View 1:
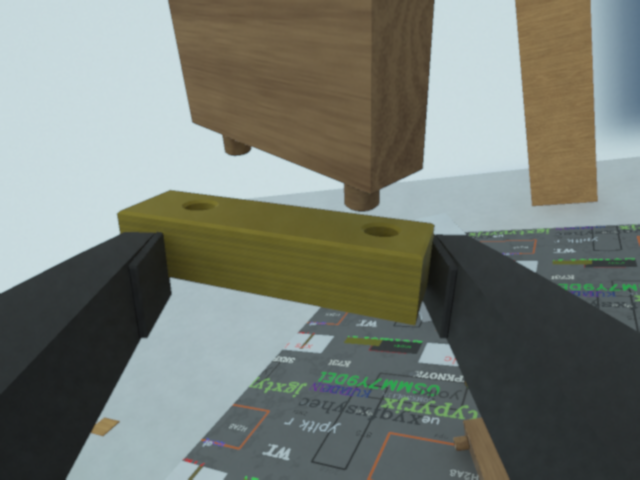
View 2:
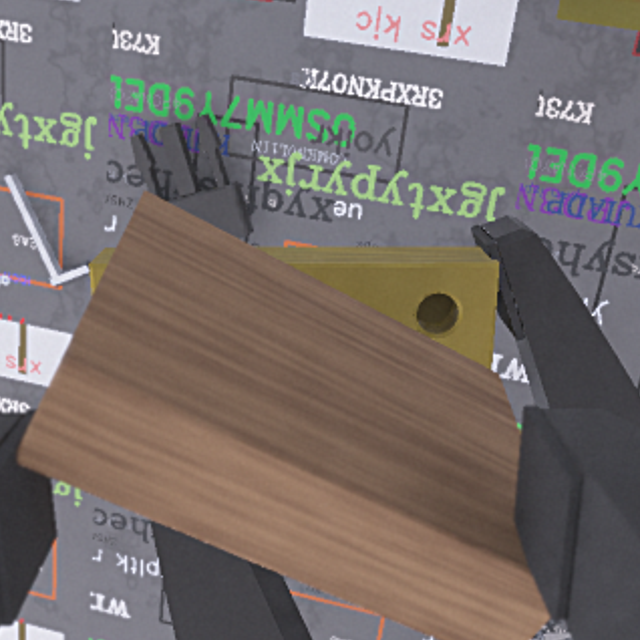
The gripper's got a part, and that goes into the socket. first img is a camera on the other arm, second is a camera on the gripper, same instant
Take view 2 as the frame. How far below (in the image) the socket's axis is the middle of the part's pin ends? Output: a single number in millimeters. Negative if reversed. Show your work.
Leading end at (309, 302), socket at (310, 315)
Gap along the axis ≈ 9.2 mm
Pushed straight in, it lands at (309, 289)
Its miss has a component of 25.3 px toward the top of the picture
Scale that way ≈ 5.26 px/mm
Offset = 25.3 / 5.26 = 4.8 mm
So: -4.8
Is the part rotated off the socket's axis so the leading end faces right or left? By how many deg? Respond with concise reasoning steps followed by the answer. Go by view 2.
Leading end at (309, 302)
50 mm back along its center line: (308, 466)
If it were straight, that would be at (313, 405)
The difference has a component of 5.1 px left
At about 7.92 px/mm, that's 5.1 / 7.92 = 0.6 mm
Its rear end leans asin(0.6 / 50) = 1° that way, so its leading end points right
So: Right, 1°
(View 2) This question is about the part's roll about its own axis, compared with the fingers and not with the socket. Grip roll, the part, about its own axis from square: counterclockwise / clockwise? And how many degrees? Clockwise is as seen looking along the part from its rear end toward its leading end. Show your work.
Across its leading end, its midline runs from (166, 229) to (441, 369)
Square in the fingers, that would run from (152, 302) to (466, 302)
So it's rolled about 29° clockwise
So: Clockwise, 29°
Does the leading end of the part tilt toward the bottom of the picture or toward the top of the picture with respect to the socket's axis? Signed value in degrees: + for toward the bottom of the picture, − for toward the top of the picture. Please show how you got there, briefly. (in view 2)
Leading end at (309, 302)
50 mm back along its center line: (308, 466)
If it were straight, that would be at (313, 405)
The difference has a component of 62.8 px toward the bottom of the picture
At about 7.29 px/mm, that's 62.8 / 7.29 = 8.6 mm
Its rear end leans asin(8.6 / 50) = 10° that way, so its leading end points toward the top of the picture
So: -10
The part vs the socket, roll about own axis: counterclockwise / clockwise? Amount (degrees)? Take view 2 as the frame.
Clockwise, 29°
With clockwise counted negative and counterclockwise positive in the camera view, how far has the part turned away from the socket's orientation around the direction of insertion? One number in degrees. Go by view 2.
-29°
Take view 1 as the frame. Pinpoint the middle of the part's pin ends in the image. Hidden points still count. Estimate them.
(291, 174)
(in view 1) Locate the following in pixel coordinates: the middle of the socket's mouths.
(285, 216)
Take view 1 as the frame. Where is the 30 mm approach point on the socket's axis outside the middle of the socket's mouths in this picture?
(283, 86)
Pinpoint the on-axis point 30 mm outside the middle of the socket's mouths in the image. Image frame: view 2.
(312, 367)
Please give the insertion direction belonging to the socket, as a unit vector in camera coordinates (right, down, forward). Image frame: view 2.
[-0.02, -0.35, 0.94]
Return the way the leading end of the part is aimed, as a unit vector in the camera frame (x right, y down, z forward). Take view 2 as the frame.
[-0.01, -0.51, 0.86]
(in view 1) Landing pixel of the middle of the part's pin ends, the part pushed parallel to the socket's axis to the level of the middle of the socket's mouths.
(291, 210)
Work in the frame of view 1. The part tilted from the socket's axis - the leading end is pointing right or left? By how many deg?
Right, 5°
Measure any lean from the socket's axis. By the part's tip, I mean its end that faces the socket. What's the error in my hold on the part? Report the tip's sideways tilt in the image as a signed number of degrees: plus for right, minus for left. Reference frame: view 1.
5°
